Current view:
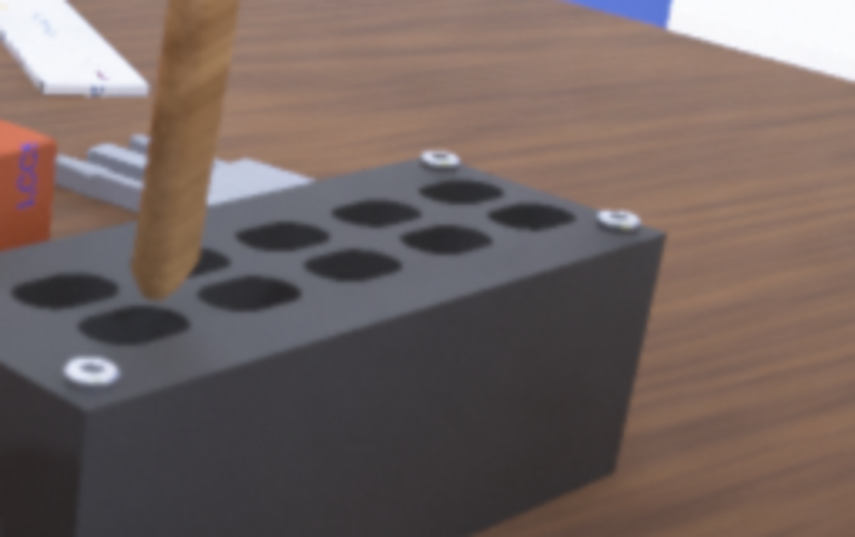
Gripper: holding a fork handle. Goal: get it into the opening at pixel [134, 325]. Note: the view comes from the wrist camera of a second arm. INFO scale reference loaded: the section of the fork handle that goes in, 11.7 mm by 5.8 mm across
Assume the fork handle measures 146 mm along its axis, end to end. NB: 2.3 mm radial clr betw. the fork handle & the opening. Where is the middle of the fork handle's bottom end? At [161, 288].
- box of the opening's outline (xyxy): [77, 305, 190, 345]
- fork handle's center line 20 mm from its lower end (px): [180, 157]
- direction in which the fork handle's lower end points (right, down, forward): [-0.06, 0.82, 0.56]
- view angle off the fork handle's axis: 56 deg
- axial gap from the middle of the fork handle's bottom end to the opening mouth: 3.1 mm
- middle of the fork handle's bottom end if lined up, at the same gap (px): [136, 303]
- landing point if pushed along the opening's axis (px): [158, 309]
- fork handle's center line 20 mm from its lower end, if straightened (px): [176, 143]
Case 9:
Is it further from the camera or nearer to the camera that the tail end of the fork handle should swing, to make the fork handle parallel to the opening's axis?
further
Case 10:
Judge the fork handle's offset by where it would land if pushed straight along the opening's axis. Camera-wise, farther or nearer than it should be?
Farther
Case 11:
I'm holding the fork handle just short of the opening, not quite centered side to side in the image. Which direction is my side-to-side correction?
Leftward.
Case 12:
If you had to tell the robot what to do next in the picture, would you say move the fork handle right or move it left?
I'd say move it left.
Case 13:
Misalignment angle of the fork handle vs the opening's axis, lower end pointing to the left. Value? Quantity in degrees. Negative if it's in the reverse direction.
2
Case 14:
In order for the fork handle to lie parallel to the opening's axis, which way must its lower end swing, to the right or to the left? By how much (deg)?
2 deg right
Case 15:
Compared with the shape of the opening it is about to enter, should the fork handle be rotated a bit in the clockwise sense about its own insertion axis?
Yes
